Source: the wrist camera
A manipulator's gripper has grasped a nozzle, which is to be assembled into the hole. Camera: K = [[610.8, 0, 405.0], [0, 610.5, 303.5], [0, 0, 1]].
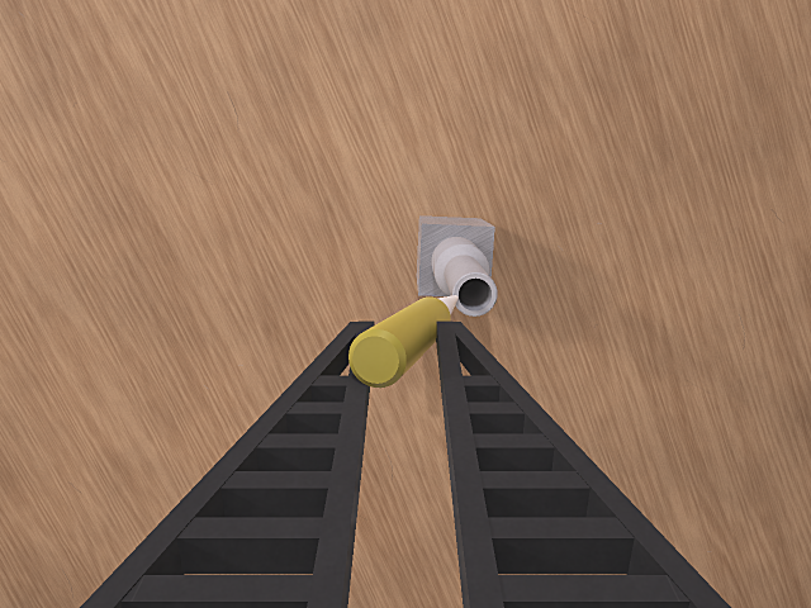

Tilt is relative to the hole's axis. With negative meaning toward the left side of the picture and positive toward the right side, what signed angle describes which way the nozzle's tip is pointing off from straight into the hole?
+13°

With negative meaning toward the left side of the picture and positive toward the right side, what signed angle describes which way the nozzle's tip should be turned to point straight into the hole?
-13°

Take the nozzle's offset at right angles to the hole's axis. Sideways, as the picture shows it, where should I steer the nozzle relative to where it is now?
Further right

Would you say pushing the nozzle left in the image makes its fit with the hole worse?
Yes

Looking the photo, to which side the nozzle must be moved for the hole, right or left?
Right

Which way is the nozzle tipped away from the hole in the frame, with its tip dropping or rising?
dropping

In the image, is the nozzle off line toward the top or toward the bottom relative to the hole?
Toward the bottom
